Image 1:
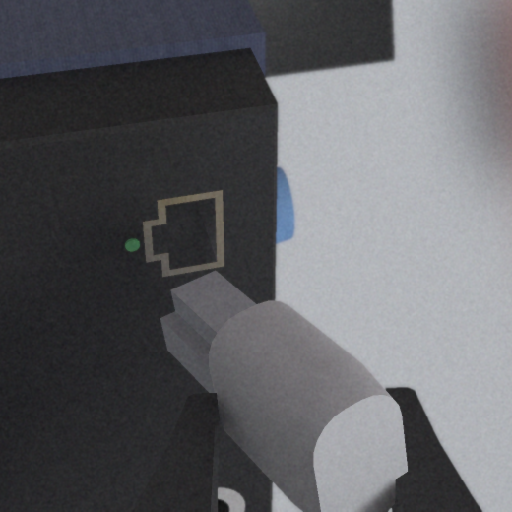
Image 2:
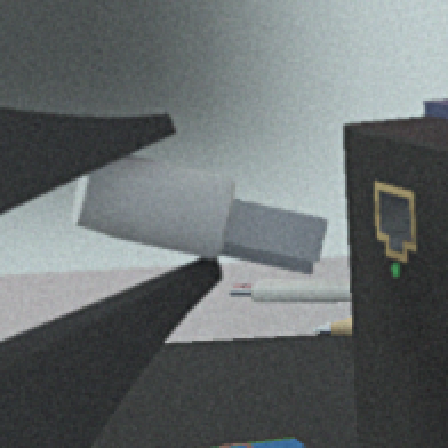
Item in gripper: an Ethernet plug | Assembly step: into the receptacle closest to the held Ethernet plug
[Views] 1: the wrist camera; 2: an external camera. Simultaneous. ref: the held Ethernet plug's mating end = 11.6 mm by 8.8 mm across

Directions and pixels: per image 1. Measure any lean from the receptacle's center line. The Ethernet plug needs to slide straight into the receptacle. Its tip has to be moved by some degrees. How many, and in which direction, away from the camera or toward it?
10 degrees, toward the camera.
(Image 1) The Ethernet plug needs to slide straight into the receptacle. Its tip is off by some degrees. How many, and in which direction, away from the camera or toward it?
10 degrees, away from the camera.
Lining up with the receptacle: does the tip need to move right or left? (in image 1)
Right
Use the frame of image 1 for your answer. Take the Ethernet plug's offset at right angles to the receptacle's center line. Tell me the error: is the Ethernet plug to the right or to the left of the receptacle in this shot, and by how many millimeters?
To the left, 2.2 millimeters
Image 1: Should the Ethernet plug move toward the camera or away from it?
toward
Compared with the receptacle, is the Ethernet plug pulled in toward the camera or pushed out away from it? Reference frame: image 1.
Pushed out
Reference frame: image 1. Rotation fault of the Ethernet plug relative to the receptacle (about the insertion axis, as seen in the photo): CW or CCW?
CCW
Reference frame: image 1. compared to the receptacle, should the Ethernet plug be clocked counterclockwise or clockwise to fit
clockwise
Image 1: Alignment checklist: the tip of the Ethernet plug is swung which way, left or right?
left
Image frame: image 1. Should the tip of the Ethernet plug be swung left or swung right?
It should be swung right.
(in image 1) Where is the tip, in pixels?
(200, 316)
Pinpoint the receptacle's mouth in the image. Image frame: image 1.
(191, 234)
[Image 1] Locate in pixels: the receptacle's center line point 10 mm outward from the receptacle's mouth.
(206, 280)
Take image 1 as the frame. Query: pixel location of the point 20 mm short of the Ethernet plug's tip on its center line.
(278, 388)
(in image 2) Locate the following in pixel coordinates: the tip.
(316, 239)
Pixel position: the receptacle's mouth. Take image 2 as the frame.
(395, 215)
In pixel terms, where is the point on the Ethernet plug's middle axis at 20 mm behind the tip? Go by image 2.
(189, 210)
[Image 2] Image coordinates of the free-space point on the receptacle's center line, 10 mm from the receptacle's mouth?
(335, 222)
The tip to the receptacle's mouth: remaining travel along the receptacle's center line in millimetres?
14.1 mm
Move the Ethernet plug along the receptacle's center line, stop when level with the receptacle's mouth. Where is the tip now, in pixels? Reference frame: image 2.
(401, 229)
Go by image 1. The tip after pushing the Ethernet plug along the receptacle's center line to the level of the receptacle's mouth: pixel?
(179, 248)
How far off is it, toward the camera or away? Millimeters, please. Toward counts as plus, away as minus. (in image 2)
+1.8 mm
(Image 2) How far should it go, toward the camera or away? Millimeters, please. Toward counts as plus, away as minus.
-1.8 mm
